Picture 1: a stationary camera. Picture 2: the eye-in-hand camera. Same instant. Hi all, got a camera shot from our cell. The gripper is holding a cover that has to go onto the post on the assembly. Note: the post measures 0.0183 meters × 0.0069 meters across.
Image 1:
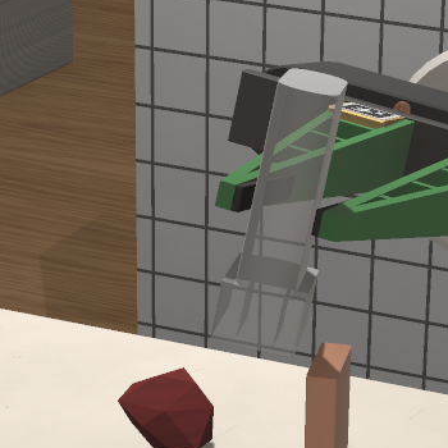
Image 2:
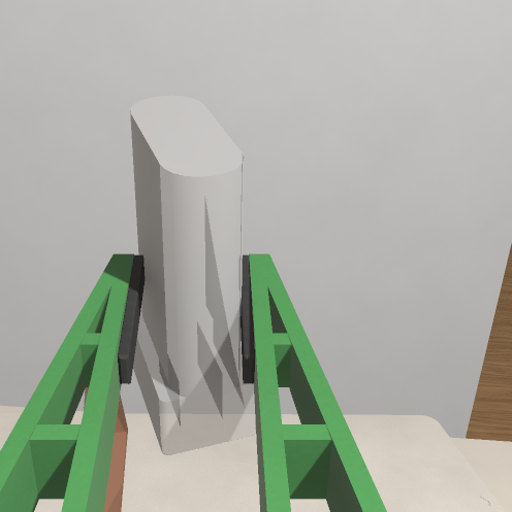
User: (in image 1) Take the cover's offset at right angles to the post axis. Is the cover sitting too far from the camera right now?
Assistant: Yes
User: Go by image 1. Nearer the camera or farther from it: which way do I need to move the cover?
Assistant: Nearer the camera.
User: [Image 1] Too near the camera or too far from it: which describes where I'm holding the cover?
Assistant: Too far from it.
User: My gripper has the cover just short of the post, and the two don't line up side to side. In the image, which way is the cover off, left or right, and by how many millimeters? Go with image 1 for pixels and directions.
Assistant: Left, 16 mm
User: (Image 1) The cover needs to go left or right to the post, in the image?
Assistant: Right
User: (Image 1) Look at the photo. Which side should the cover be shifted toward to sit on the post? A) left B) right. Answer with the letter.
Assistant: B
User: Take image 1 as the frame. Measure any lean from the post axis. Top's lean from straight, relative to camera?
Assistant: 8° away from the camera.
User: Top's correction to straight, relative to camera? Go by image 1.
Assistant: 8° toward the camera.
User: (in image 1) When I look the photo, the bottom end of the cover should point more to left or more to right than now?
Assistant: right
